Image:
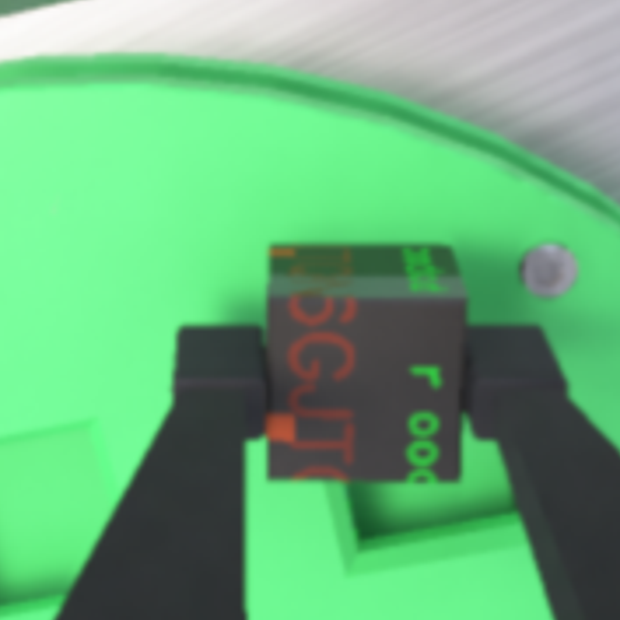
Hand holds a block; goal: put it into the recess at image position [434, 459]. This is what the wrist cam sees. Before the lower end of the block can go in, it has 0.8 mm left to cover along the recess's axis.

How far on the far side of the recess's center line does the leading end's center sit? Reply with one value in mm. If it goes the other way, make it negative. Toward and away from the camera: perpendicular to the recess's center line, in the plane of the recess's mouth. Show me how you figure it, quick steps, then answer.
Leading end at [358, 328], recess at [434, 459]
Gap along the axis ≈ 0.8 mm
Pushed straight in, it lands at [358, 325]
Its miss has a component of 140.1 px to the near side
Scale that way ≈ 7.72 px/mm
Offset = 140.1 / 7.72 = 18.1 mm
So: -18.1
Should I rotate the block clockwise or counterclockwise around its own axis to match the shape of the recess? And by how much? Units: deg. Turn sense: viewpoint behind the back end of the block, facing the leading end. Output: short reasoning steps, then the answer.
Across its leading end, its midline runs from [274, 327] to [442, 328]
Matched to the recess, that would run from [276, 345] to [441, 310]
So it's rolled about 13° clockwise
So: 13° counterclockwise
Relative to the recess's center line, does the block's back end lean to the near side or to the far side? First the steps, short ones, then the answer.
Leading end at [358, 328]
20 mm back along its center line: [365, 390]
If it were straight, that would be at [361, 398]
The difference has a component of 7.8 px to the near side
At about 8.69 px/mm, that's 7.8 / 8.69 = 0.9 mm
Its back end leans asin(0.9 / 20) = 3° that way, so its leading end points to the far side
So: near side
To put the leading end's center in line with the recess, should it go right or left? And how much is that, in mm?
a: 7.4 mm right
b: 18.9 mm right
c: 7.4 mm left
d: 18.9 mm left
a
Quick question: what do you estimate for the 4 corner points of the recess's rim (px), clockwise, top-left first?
[318, 390], [513, 352], [547, 526], [358, 560]
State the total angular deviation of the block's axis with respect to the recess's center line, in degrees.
3
